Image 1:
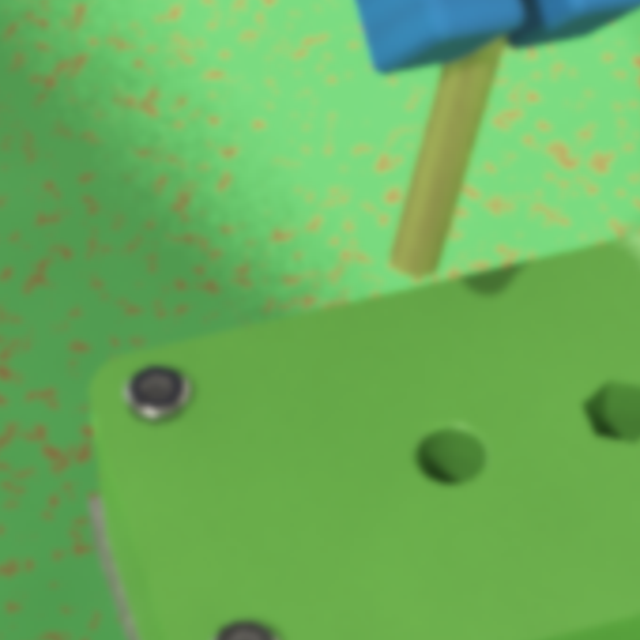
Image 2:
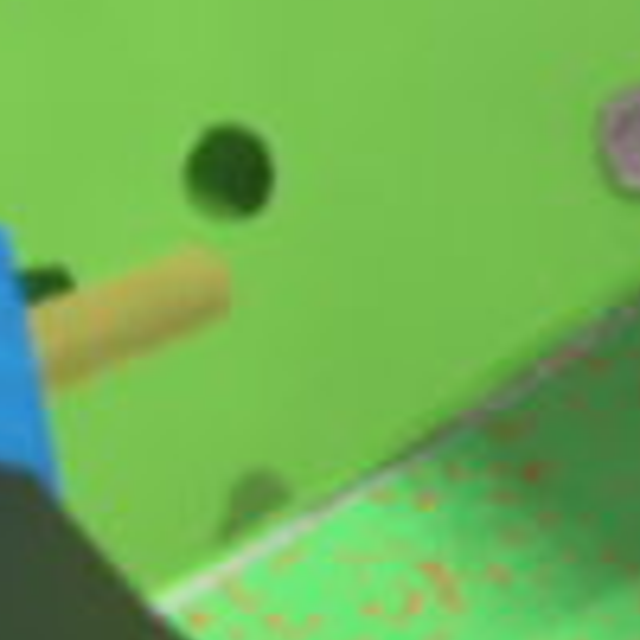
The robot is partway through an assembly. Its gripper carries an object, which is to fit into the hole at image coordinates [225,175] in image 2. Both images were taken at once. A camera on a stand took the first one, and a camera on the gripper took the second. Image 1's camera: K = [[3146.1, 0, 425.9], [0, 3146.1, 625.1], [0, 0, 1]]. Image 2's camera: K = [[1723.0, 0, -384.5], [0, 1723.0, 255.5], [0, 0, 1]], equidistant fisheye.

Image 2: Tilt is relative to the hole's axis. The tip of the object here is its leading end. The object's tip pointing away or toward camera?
toward
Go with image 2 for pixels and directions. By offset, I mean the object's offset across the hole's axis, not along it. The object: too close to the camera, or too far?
Too close
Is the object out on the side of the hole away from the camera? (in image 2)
No
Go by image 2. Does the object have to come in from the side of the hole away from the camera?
No
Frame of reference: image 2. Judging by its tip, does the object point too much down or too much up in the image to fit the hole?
up
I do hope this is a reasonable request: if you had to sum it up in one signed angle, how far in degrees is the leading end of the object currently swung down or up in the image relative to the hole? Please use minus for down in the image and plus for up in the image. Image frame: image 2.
+11°
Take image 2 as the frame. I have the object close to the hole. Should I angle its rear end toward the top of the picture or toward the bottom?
Top
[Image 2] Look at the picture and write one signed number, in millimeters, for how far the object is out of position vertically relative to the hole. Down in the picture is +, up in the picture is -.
+5.9 mm
